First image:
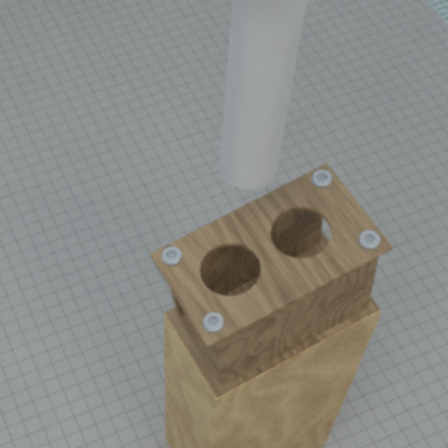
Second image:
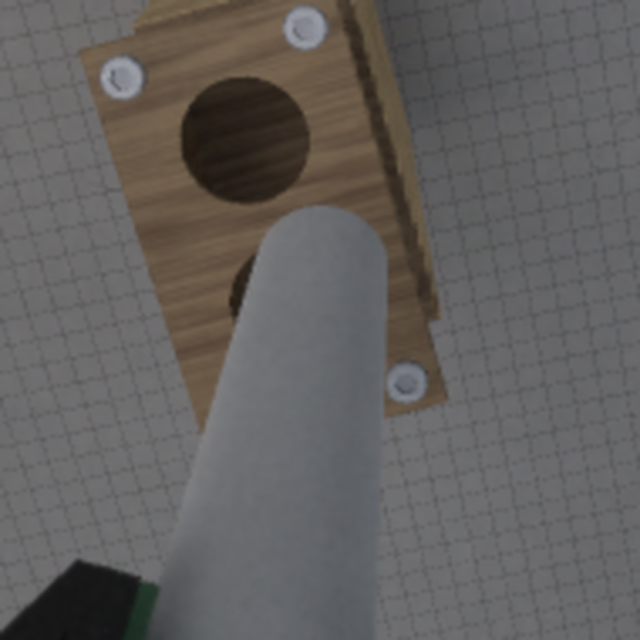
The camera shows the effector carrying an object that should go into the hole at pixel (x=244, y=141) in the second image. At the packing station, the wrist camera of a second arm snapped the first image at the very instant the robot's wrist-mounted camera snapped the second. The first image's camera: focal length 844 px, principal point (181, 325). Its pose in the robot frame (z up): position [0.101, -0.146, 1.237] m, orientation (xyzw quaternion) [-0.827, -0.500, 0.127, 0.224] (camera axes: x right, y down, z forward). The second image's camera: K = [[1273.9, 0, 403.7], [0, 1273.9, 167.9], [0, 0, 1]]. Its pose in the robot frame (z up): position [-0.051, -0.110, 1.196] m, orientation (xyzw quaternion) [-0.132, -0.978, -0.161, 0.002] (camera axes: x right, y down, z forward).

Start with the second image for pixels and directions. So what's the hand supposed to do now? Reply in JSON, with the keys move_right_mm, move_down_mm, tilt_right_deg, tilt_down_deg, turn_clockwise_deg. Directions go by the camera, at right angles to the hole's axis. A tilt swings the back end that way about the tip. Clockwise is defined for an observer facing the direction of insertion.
{"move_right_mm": -13.1, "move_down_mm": -10.5, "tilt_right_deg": 1, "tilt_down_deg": -7, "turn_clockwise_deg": 0}
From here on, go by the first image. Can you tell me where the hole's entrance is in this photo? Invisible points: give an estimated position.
(230, 269)
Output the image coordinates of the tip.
(247, 168)
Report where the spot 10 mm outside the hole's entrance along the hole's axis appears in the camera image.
(228, 252)
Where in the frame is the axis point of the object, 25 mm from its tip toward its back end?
(255, 110)
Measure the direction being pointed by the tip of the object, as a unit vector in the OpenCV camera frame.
[-0.01, 0.45, 0.89]
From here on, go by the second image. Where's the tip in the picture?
(322, 265)
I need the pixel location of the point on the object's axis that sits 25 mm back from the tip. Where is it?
(308, 351)
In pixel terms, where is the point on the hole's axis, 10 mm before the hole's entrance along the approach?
(236, 153)
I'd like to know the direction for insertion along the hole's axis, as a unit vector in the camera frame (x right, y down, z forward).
[-0.01, -0.19, 0.98]
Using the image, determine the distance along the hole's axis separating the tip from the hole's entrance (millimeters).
31.7 mm
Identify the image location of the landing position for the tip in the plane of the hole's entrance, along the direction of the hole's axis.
(333, 209)
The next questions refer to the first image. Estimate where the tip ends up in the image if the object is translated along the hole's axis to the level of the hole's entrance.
(251, 227)
